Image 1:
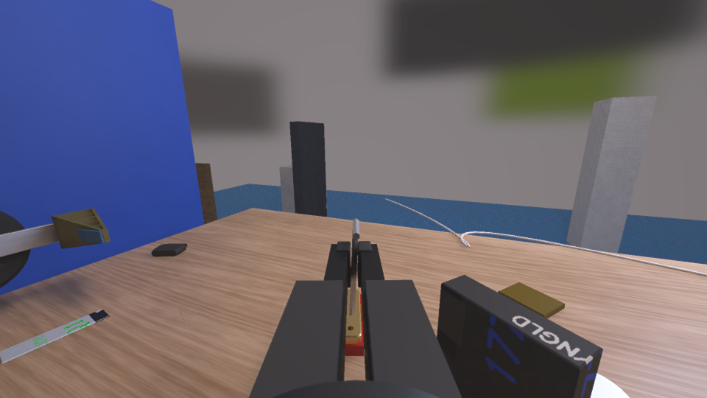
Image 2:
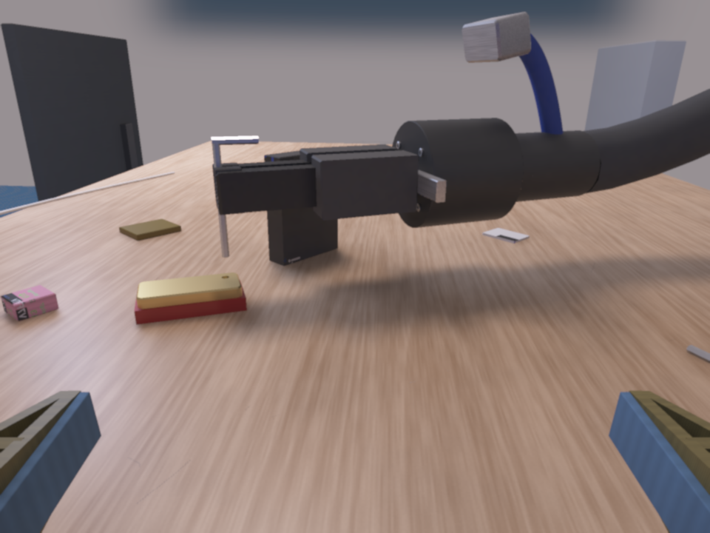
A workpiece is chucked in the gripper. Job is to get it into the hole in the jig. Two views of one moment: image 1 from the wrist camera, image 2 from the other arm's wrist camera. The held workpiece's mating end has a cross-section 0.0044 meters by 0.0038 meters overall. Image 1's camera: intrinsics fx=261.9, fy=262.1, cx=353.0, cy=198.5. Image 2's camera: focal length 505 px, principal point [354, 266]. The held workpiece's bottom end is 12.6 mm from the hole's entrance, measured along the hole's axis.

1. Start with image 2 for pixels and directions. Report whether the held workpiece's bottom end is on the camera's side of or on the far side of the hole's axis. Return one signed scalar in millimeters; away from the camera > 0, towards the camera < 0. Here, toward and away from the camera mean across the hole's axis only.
1
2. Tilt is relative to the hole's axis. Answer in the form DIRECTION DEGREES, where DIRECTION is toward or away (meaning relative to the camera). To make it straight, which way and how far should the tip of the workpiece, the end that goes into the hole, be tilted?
away 3
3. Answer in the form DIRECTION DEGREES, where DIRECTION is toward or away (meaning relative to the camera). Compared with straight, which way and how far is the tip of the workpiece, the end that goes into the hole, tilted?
toward 3
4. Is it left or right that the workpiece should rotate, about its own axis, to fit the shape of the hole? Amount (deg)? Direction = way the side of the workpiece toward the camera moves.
Hard to tell from this view: somewhere between 4° left and 34° right. I'd look again from closer, or from another side.
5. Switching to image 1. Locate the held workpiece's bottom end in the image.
[351, 314]
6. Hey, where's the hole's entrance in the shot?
[350, 328]
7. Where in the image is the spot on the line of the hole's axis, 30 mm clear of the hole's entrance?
[350, 291]
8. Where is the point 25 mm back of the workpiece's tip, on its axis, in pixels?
[353, 282]
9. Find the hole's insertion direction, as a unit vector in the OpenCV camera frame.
[0.01, 0.97, 0.24]
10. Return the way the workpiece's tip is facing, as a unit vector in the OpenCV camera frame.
[-0.04, 0.97, 0.23]
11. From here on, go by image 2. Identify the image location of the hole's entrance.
[225, 277]
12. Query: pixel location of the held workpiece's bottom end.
[225, 256]
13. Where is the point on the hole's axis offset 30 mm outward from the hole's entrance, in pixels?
[221, 229]
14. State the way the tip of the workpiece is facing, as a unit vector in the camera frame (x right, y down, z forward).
[0.00, 0.95, 0.31]
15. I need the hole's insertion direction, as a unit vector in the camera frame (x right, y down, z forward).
[-0.01, 0.94, 0.35]
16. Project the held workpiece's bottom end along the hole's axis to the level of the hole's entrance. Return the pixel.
[227, 276]
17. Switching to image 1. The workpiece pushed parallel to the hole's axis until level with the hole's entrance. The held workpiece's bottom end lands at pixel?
[352, 329]
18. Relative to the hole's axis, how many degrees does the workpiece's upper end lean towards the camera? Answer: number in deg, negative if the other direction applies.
0
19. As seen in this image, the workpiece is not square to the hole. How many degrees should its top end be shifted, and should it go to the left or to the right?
3 degrees, to the left
